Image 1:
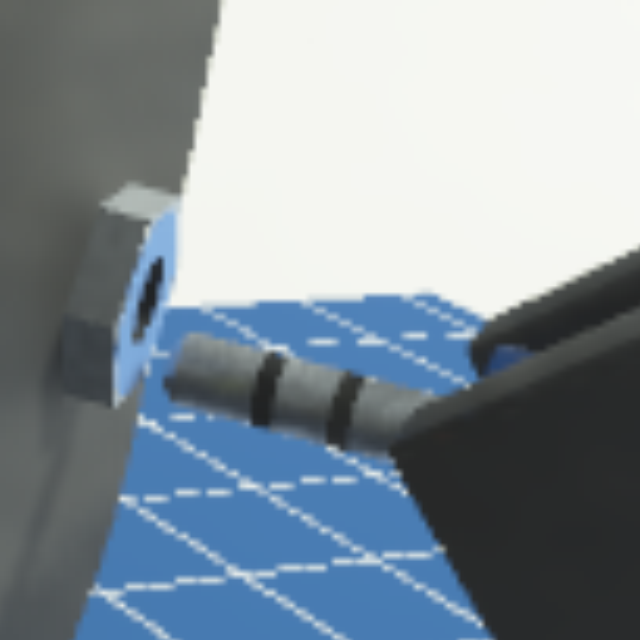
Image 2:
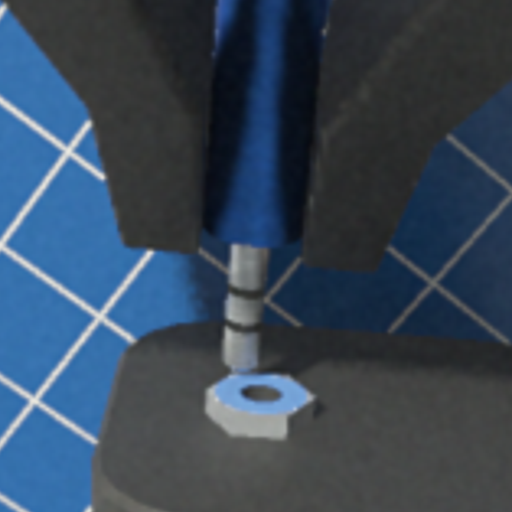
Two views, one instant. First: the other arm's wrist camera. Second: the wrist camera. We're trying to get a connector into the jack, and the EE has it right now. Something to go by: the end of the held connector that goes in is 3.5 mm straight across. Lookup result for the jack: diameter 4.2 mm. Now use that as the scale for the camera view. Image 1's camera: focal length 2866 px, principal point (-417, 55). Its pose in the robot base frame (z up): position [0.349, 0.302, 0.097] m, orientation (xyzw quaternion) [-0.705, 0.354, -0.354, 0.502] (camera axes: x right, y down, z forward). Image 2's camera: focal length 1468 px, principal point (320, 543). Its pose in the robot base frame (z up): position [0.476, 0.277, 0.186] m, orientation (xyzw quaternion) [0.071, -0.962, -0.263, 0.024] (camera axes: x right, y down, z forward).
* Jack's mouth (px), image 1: (147, 301)
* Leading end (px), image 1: (172, 365)
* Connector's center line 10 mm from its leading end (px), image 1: (388, 422)
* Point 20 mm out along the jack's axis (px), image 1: (597, 427)
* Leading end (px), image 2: (240, 365)
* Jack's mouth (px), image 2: (261, 393)
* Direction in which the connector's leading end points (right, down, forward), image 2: [-0.11, 0.84, 0.53]
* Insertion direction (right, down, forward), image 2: [-0.09, 0.86, 0.51]
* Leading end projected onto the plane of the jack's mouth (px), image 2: (239, 377)
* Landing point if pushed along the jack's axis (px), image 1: (146, 357)
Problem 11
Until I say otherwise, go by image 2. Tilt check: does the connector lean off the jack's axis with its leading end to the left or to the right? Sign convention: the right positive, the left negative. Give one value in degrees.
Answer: -1
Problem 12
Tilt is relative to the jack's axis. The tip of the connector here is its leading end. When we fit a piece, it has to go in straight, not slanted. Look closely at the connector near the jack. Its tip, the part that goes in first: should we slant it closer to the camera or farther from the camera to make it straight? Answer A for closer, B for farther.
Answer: A
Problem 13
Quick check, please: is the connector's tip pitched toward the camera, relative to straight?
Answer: No
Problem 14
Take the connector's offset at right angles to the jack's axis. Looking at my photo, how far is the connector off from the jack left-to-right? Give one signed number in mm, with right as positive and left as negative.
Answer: -2.2 mm
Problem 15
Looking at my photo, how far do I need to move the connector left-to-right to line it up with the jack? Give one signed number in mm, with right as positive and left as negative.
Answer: +2.2 mm
